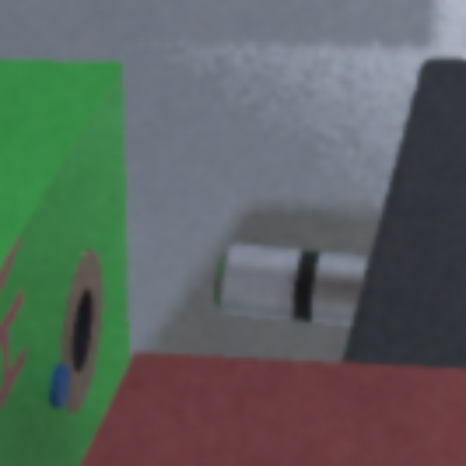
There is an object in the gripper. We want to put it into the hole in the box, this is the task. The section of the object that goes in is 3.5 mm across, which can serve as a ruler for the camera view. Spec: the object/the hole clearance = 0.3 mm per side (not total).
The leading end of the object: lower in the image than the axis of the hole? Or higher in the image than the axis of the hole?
higher
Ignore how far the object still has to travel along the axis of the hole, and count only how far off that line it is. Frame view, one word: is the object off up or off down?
up
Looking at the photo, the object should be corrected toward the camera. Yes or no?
Yes
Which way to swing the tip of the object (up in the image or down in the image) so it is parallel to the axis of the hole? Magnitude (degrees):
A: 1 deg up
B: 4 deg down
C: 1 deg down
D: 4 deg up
B
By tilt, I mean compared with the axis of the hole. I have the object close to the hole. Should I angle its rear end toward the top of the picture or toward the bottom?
Top
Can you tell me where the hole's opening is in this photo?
(82, 330)
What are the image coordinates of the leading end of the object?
(218, 277)
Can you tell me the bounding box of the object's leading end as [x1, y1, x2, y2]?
[213, 253, 223, 301]
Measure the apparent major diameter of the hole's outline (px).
85
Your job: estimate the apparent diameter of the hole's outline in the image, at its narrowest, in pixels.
19
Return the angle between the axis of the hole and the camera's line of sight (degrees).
77
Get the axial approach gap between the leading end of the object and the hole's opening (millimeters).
6.4
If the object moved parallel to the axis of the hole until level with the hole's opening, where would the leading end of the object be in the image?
(95, 275)
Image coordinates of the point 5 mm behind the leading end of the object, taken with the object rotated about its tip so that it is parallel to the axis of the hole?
(313, 279)
